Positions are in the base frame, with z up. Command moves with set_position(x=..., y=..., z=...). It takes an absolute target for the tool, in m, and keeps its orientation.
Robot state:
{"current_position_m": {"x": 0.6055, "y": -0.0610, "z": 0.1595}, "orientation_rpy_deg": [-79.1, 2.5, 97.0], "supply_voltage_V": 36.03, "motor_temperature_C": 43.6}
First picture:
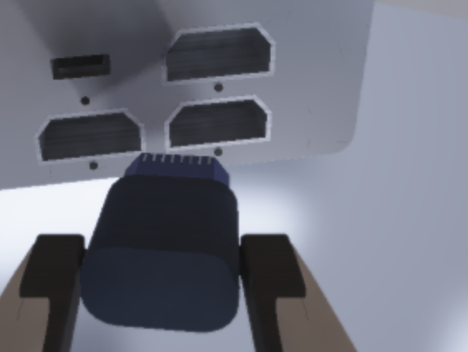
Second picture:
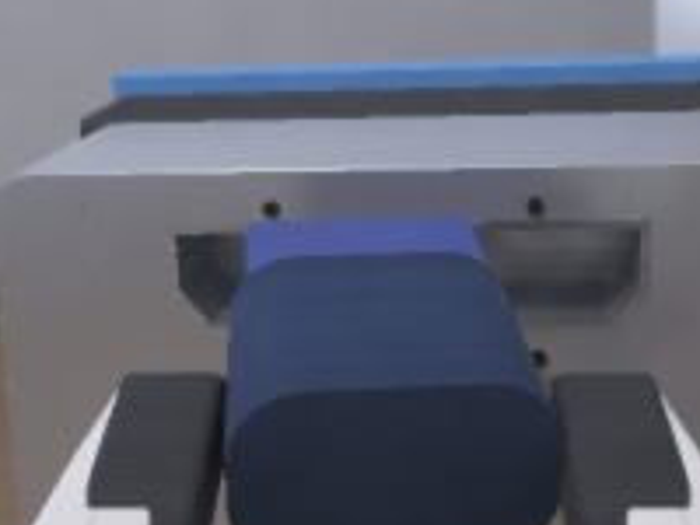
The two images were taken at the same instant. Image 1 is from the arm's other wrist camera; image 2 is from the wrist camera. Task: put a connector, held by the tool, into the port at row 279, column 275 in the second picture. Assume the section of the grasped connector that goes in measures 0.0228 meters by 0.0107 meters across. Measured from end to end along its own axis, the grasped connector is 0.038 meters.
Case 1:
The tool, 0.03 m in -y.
set_position(x=0.6055, y=-0.0910, z=0.1595)
